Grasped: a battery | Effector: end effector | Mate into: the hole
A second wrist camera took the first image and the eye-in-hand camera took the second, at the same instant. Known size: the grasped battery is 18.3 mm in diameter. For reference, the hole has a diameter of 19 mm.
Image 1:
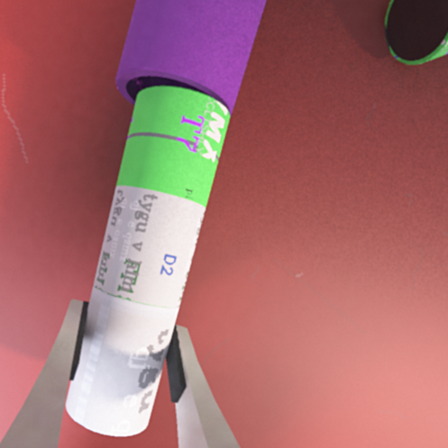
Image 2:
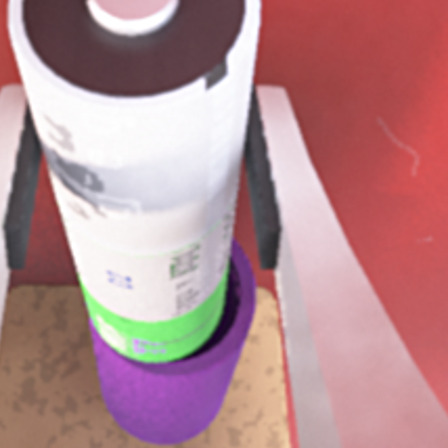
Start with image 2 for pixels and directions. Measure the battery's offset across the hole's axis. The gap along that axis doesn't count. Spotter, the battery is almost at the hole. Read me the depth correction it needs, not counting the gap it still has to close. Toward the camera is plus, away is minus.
-0.7 mm

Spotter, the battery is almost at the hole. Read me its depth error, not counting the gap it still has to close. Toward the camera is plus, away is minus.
+0.7 mm

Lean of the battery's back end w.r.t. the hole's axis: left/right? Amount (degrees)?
left, 2.2°

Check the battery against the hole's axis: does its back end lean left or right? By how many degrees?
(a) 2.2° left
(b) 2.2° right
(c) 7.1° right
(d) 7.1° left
a
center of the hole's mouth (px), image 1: [172, 101]
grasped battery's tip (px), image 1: [183, 106]
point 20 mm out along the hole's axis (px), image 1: [143, 202]
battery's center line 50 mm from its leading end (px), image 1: [123, 348]
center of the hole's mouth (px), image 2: [171, 288]
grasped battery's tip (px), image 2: [155, 291]
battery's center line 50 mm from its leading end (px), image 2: [141, 104]
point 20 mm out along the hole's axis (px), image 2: [177, 233]
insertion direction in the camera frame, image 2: [-0.01, 0.58, 0.81]
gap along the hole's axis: 0.5 mm
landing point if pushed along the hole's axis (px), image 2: [155, 292]
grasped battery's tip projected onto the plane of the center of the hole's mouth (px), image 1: [183, 104]

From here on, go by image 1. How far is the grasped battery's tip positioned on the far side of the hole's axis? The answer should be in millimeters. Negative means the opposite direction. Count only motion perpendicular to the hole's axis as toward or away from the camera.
-0.2
